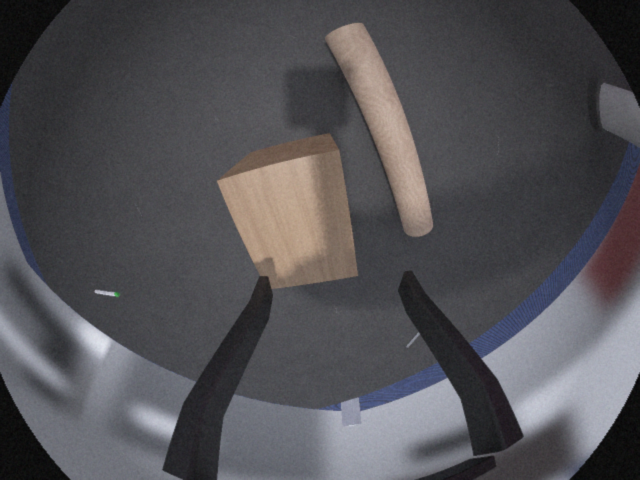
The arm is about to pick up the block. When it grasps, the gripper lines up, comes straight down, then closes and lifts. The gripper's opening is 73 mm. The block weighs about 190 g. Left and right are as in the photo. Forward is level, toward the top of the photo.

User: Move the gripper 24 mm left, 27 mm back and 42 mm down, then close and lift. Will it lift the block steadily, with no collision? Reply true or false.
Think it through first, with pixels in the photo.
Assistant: Open fingertips: (254, 270) and (347, 269)
Their height above the table: 42 mm
Way in: clear.
The fingers overlap it by 23 mm from their tips.
They meet a corner or a slope.
That's too steep for friction to hold.
Answer: false

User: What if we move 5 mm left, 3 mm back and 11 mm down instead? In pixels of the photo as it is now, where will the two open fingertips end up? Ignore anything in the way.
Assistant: (266, 276) and (387, 273)

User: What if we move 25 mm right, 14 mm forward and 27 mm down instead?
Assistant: (316, 236) and (427, 234)
